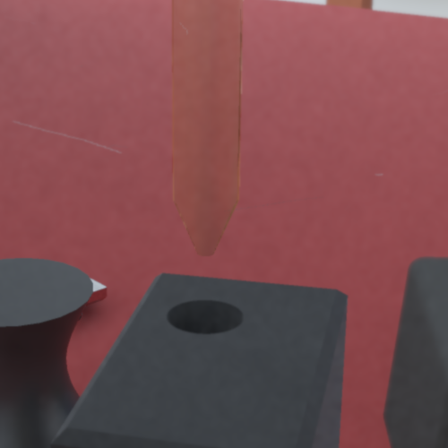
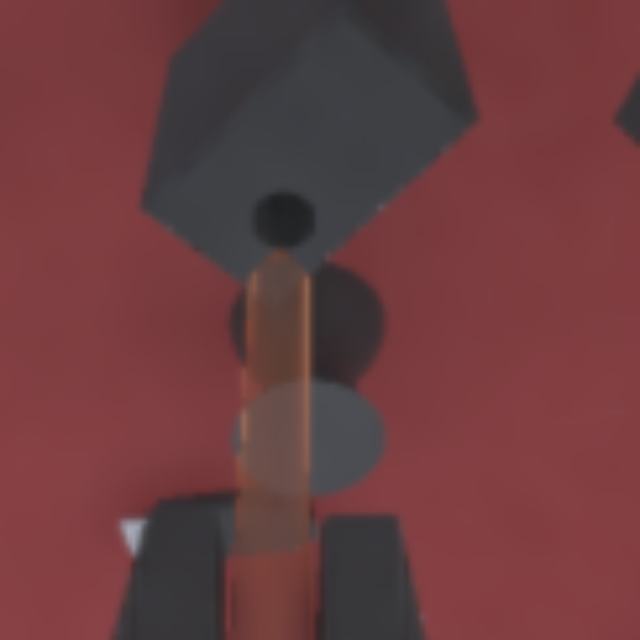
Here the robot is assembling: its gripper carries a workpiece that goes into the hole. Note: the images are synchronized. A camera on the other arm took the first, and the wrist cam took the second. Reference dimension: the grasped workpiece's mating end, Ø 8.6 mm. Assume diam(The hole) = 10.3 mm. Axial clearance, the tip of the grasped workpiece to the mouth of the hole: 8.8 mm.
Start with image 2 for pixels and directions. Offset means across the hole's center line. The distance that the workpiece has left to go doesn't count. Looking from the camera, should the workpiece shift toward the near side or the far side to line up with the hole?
Near side

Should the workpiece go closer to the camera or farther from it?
Closer
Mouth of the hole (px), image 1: [205, 316]
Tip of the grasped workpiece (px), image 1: [205, 253]
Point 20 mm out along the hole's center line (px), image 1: [205, 175]
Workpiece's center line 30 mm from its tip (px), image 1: [207, 25]
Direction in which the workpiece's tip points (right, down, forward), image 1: [0.02, 0.93, 0.38]
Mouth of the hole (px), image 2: [283, 220]
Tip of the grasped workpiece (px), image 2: [280, 255]
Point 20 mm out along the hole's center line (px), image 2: [282, 294]
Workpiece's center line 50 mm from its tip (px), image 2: [274, 486]
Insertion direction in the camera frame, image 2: [0.04, -0.53, 0.85]
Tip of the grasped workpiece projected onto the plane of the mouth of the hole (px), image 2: [280, 224]
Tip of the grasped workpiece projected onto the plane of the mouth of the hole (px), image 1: [205, 313]
